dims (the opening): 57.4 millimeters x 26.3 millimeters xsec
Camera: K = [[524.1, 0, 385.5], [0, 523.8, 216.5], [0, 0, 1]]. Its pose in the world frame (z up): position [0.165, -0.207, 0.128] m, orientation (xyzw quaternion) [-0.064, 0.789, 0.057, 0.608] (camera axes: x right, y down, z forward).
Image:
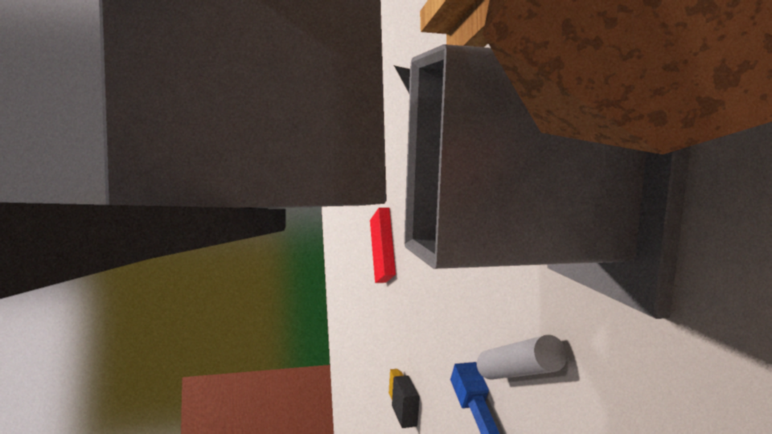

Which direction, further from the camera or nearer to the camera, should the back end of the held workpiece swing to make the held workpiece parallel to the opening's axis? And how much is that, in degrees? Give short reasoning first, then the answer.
If it were straight, the held workpiece would be seen about 77° from end-on
It's seen about 75° from end-on
Its back end leans 77 - 75 = 2° nearer to the camera, so its leading end points further from the camera
Answer: 2 degrees further
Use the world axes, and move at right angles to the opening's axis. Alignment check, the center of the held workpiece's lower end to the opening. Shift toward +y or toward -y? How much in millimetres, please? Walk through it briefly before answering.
Move toward the bottom of the picture ≈ 15.2 mm, along [-0.01, 1.00, 0.00]
Move further from the camera ≈ 18.9 mm, along [1.00, 0.01, 0.00]
y: 15.2 × 1.0 + 18.9 × 0.01 = 15.4 mm
Answer: 15.4 mm +y
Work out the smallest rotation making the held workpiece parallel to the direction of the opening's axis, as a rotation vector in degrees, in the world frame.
[1, 2, 0]
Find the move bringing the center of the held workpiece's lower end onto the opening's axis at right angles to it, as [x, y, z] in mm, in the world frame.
[18.8, 15.3, 0.0]
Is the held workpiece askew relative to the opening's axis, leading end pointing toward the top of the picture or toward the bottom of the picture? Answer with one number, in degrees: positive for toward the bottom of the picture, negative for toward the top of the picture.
-1
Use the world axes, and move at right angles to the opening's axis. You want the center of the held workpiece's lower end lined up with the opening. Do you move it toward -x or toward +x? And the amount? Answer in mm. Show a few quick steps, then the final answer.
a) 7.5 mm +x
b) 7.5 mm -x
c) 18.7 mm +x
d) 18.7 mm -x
Move toward the bottom of the picture ≈ 15.2 mm, along [-0.01, 1.00, 0.00]
Move further from the camera ≈ 18.9 mm, along [1.00, 0.01, 0.00]
x: 15.2 × -0.01 + 18.9 × 1.0 = 18.7 mm
Answer: c
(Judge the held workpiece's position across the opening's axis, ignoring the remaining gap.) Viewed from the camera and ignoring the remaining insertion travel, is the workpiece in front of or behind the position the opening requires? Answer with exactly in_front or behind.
in_front
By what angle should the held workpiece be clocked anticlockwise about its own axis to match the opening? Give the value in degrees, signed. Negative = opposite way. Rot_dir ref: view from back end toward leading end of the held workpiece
-9
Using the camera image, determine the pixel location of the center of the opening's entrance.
(422, 157)
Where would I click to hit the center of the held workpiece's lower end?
(372, 102)
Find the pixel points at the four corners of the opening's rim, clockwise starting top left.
(413, 67), (441, 57), (432, 257), (406, 239)
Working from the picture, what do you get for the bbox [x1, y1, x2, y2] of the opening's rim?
[406, 57, 441, 257]
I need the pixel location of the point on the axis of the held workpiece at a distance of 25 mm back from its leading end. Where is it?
(275, 99)
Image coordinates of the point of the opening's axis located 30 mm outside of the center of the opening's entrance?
(326, 155)
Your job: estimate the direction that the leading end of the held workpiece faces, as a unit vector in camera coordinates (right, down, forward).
[0.96, -0.03, 0.28]
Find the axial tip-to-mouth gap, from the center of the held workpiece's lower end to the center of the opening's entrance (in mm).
20.9
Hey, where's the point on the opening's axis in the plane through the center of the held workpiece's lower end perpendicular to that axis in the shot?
(356, 156)
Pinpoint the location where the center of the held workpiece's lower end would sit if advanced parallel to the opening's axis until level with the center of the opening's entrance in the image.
(446, 105)
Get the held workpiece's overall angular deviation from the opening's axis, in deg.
2
